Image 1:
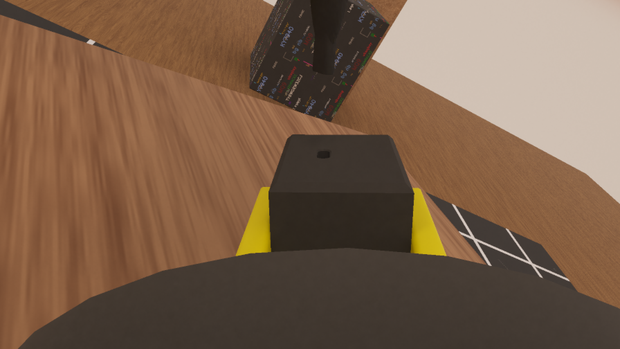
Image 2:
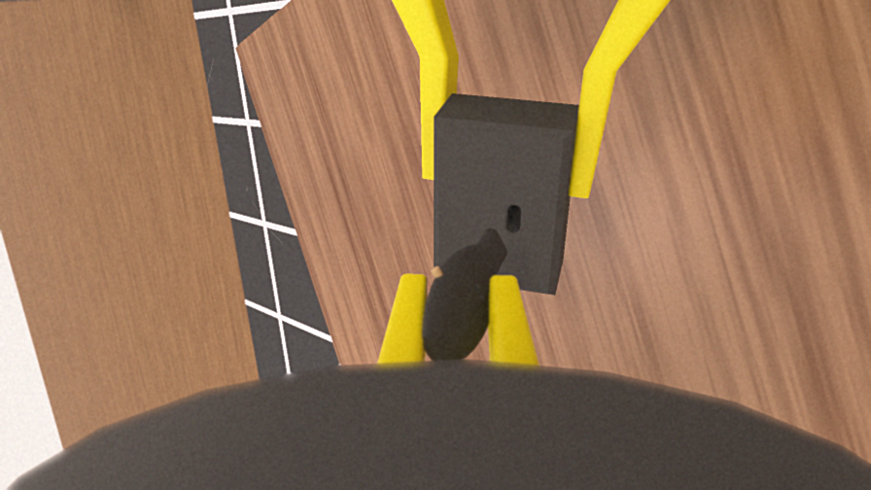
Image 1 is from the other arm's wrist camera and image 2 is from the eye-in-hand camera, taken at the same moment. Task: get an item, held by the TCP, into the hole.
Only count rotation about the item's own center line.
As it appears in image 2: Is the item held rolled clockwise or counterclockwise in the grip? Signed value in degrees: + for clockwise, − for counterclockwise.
-31

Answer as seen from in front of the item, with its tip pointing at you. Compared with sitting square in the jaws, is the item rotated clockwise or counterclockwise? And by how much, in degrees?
31° clockwise

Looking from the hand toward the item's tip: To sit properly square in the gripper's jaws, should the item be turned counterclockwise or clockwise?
clockwise

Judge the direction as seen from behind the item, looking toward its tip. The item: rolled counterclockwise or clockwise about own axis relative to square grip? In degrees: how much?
31° counterclockwise
